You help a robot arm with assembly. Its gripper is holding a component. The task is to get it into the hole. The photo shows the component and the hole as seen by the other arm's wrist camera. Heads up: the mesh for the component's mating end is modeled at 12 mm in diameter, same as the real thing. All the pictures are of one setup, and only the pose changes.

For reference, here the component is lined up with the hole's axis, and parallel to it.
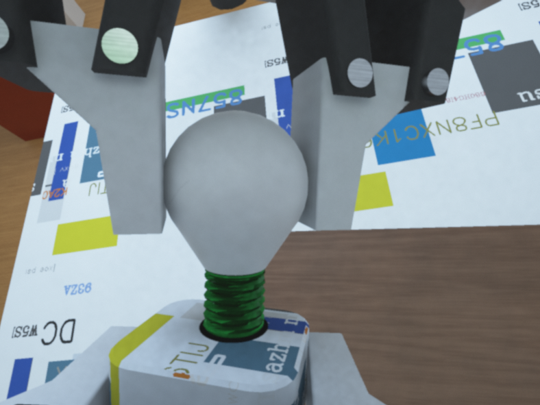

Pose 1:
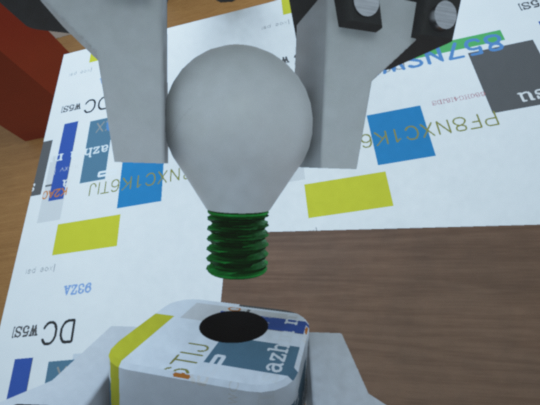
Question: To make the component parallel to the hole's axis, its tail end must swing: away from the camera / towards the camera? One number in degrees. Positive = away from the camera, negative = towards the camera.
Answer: 0
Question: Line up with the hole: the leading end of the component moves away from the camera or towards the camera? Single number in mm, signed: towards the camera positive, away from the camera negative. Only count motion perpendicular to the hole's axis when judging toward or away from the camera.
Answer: 0
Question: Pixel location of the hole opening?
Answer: (234, 325)

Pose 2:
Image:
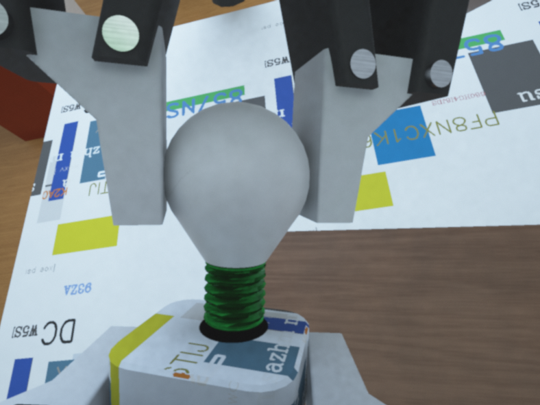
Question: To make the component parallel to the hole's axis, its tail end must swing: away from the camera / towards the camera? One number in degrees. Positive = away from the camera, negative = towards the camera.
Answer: 0
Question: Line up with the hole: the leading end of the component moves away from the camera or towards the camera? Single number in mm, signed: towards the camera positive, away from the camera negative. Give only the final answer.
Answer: 0
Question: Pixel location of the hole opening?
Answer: (234, 325)

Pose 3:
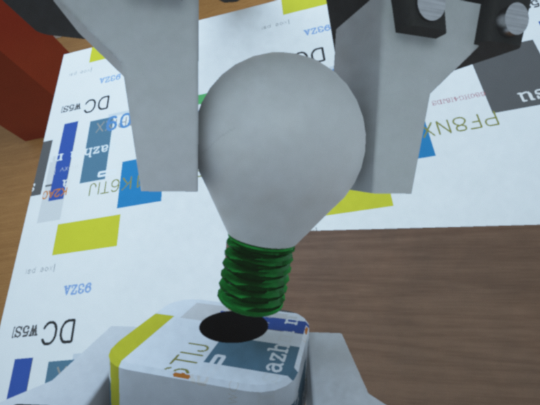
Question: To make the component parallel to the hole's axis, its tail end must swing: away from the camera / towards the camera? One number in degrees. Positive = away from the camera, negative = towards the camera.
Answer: 6
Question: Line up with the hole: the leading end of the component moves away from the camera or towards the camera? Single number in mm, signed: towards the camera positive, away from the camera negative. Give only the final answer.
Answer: -6
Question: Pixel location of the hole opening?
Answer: (234, 325)
